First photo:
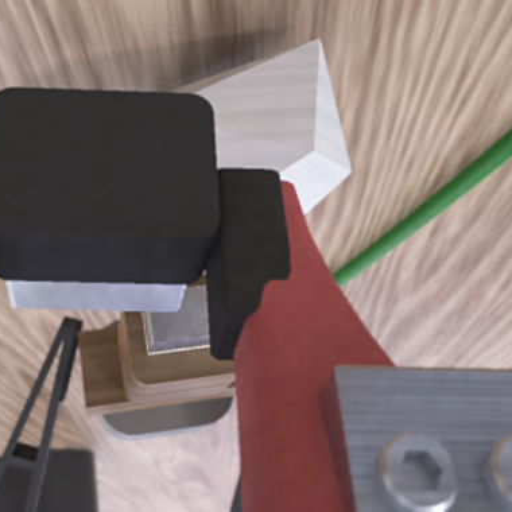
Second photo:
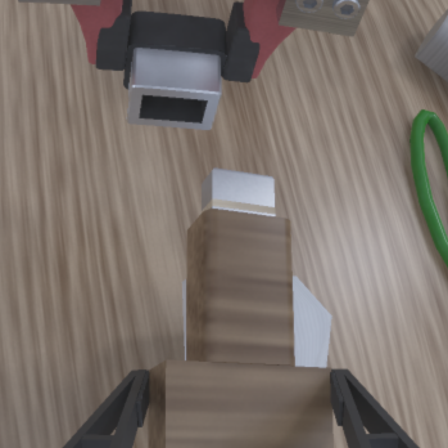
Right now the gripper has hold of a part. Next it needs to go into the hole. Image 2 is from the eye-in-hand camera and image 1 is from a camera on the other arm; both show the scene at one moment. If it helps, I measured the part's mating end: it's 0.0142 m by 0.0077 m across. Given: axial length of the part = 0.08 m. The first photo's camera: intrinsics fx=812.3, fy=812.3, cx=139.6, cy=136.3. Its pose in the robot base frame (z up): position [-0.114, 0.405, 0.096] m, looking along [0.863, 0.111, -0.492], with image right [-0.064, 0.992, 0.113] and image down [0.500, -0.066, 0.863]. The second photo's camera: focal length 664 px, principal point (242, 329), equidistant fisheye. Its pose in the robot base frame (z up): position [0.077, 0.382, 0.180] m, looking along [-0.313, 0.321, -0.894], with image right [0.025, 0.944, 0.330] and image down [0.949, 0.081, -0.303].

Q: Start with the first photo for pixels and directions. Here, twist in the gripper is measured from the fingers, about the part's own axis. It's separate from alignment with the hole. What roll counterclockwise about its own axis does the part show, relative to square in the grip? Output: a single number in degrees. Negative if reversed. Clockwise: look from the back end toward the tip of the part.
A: -21
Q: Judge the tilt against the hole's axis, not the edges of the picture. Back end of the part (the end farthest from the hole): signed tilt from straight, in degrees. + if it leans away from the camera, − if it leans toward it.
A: 9°
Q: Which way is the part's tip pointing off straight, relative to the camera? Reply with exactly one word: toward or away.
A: toward
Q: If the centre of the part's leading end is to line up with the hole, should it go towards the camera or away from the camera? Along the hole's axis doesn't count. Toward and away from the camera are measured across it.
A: towards
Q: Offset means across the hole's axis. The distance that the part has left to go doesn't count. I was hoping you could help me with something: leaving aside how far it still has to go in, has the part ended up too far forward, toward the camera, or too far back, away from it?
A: back
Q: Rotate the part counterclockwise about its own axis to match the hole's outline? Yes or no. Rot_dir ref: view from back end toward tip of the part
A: yes
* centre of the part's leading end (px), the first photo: (196, 311)
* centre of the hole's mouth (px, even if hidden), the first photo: (97, 257)
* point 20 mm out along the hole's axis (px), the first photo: (95, 314)
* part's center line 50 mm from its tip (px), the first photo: (167, 362)
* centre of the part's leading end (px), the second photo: (237, 178)
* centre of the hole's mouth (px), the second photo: (172, 109)
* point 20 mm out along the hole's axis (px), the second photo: (171, 179)
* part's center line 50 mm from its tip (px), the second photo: (240, 406)
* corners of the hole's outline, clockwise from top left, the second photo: (142, 94), (208, 100), (201, 123), (138, 118)
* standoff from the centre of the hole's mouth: 18.3 mm
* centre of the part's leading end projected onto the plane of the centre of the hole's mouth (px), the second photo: (234, 115)
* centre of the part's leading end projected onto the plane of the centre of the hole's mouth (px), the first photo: (213, 259)
